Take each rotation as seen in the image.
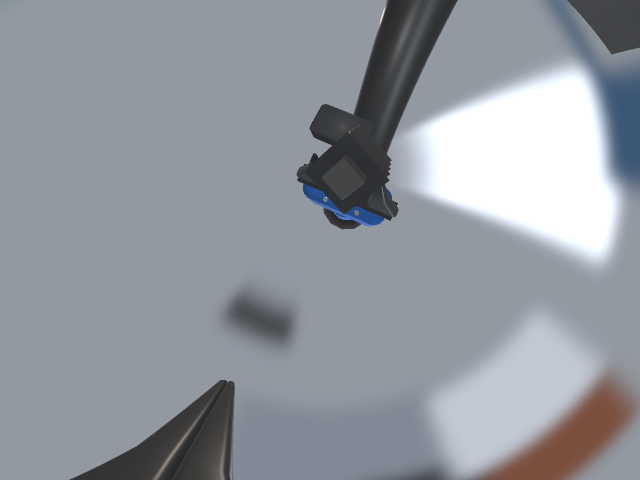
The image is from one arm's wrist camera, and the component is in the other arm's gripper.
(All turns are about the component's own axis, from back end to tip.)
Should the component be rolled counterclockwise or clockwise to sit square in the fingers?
Counterclockwise
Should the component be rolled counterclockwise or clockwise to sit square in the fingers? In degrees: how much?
28 degrees counterclockwise
